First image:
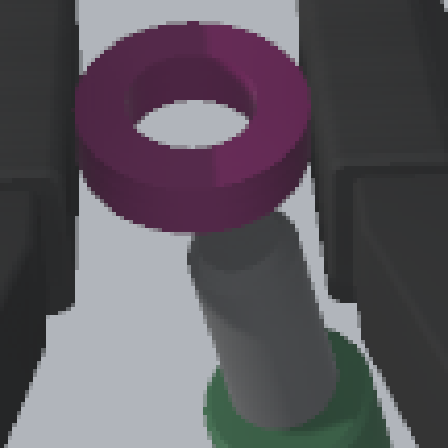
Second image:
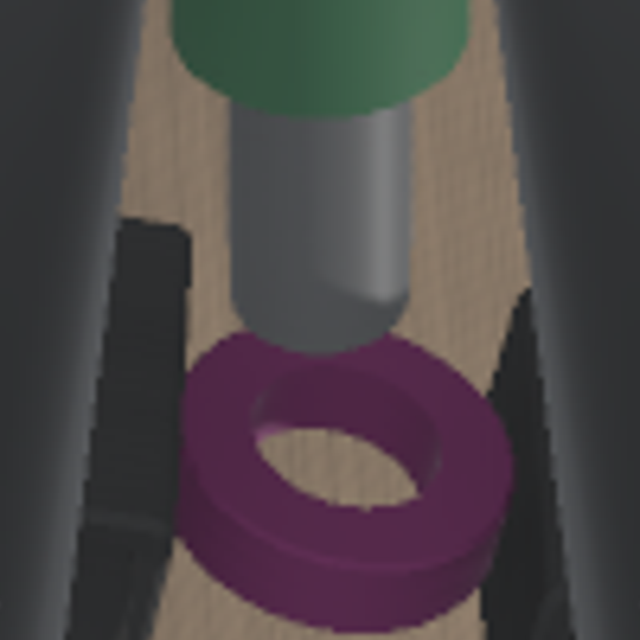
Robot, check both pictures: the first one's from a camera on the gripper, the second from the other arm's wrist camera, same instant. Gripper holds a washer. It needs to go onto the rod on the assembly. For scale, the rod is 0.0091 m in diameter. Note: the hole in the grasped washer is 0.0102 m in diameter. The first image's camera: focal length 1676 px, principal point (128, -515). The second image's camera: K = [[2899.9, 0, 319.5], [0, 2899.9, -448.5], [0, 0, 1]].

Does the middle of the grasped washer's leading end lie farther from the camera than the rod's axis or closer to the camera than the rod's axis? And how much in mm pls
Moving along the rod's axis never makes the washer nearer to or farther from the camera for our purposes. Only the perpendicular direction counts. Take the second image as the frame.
0.8 mm farther
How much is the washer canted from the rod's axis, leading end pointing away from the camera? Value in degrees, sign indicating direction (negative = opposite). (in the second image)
1
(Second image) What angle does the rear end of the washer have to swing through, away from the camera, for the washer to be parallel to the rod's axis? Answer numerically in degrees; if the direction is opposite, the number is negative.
1
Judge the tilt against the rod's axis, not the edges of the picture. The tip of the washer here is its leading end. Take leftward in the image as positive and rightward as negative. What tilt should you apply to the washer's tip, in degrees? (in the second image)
12°
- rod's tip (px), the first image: (238, 236)
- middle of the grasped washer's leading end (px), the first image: (193, 146)
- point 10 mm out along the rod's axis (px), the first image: (208, 139)
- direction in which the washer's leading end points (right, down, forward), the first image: [0.05, 0.93, 0.36]
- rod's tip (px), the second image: (320, 309)
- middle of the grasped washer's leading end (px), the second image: (347, 434)
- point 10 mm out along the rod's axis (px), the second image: (320, 458)
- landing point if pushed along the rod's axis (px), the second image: (348, 299)
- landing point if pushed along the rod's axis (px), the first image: (220, 233)
